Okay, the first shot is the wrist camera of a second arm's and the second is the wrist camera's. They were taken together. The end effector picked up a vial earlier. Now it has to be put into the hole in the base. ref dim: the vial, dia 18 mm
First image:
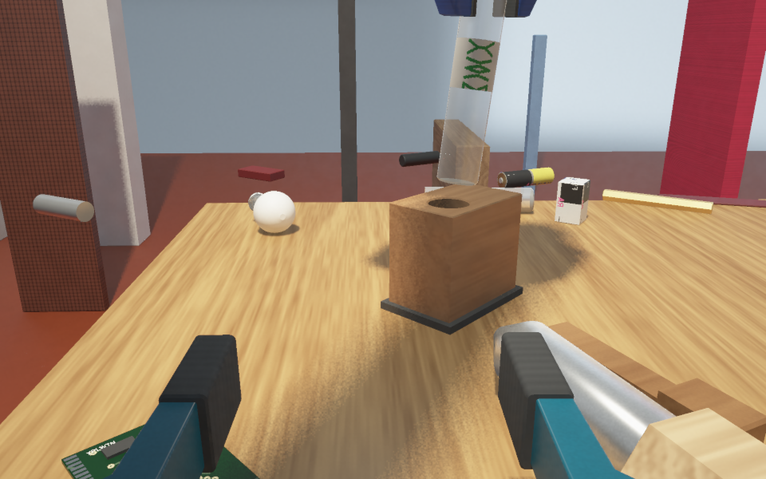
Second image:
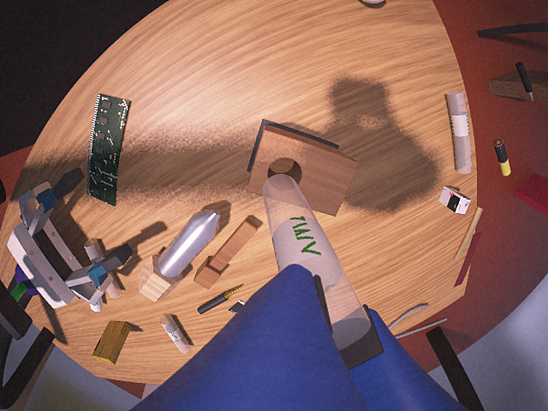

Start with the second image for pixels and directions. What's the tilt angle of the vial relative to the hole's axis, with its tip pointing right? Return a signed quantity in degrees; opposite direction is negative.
-5
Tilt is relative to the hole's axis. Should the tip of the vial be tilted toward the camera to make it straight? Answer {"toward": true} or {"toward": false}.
{"toward": false}
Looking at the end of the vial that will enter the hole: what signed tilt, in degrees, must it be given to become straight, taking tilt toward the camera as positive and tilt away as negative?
-6°
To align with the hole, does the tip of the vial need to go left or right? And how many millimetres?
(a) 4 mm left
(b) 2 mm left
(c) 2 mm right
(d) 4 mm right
d
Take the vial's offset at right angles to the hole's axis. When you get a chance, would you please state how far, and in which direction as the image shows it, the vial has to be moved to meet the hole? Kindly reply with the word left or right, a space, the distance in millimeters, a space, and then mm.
right 4 mm
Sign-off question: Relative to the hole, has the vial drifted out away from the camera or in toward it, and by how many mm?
Out away from the camera, 4 mm
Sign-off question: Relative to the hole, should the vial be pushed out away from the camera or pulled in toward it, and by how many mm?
In toward the camera, 4 mm
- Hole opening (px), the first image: (448, 202)
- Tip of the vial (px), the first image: (456, 181)
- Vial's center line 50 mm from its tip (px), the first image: (474, 63)
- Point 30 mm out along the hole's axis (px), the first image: (451, 135)
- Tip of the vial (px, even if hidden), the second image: (279, 190)
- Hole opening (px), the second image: (285, 175)
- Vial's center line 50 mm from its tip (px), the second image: (305, 258)
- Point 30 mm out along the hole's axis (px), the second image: (290, 196)
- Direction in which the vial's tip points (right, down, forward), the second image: [-0.14, -0.49, 0.86]
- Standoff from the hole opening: 11 mm
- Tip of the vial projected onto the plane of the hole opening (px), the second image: (278, 183)
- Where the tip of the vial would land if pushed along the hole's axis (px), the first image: (456, 205)
